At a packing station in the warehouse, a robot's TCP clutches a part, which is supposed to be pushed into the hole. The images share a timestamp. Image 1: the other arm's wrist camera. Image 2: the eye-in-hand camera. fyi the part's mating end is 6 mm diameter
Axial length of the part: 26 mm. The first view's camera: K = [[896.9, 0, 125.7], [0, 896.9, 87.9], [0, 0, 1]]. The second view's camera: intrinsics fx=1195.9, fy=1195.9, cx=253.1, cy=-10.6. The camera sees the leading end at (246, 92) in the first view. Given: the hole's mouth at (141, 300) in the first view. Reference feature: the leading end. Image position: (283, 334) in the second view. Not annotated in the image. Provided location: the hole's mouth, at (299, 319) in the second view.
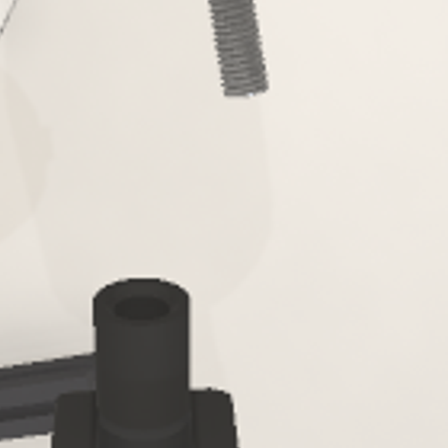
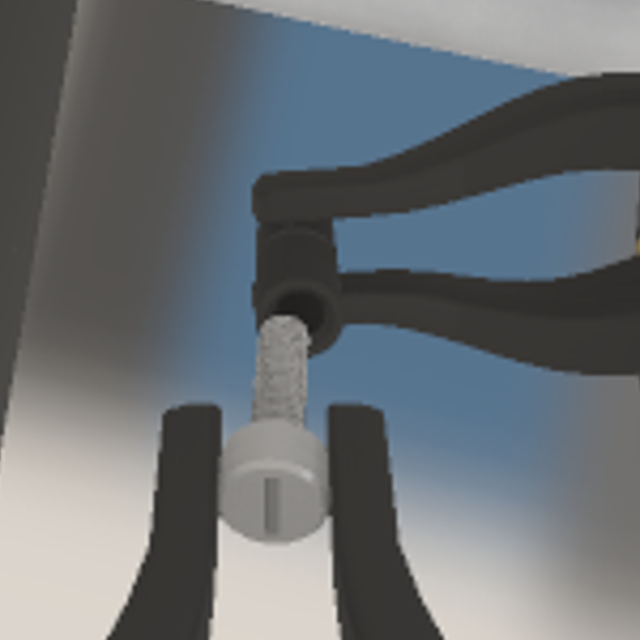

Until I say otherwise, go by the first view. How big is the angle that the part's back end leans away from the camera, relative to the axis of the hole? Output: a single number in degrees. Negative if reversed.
3
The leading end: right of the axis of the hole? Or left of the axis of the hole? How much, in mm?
right, 13 mm
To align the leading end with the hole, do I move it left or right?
left
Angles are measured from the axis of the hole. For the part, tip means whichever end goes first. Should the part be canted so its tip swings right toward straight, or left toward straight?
Left
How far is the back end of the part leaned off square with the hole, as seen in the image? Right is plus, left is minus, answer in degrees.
-10°
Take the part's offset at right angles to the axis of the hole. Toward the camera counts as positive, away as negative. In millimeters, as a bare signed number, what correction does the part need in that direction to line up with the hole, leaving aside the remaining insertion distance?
4
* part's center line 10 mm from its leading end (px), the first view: (233, 14)
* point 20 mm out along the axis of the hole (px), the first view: (138, 156)
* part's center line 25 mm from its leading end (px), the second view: (272, 501)
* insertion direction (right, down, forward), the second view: [0.01, -0.25, 0.97]
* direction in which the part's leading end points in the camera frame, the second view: [0.07, -0.41, 0.91]
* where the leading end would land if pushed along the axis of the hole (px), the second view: (281, 231)
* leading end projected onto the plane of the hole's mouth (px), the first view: (243, 288)
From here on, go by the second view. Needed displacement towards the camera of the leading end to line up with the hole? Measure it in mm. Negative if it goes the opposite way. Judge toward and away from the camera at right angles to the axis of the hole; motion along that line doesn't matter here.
-14
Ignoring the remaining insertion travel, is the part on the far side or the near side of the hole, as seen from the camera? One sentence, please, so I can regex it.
It is on the near side.
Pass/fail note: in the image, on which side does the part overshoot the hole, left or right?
Left
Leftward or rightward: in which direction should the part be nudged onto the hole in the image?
Rightward
